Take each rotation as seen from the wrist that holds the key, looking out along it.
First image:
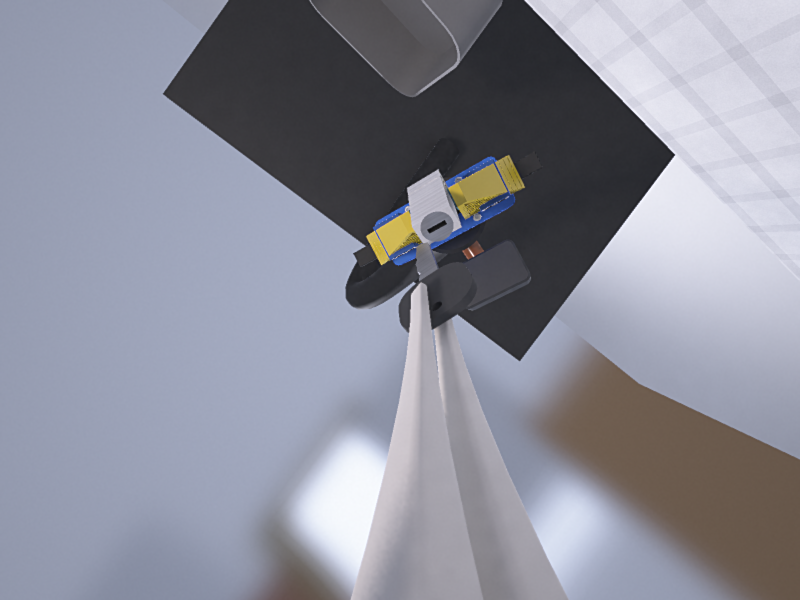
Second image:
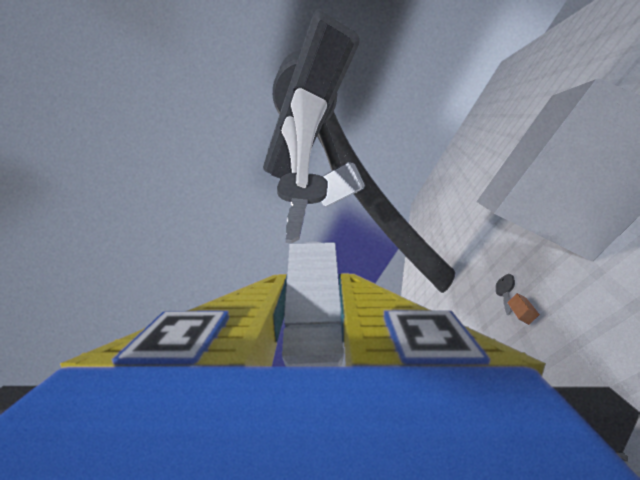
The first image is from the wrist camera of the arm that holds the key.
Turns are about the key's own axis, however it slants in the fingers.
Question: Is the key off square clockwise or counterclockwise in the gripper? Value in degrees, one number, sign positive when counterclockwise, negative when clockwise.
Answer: -22

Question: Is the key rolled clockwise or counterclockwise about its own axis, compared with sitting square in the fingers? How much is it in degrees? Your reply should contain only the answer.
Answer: 22° clockwise
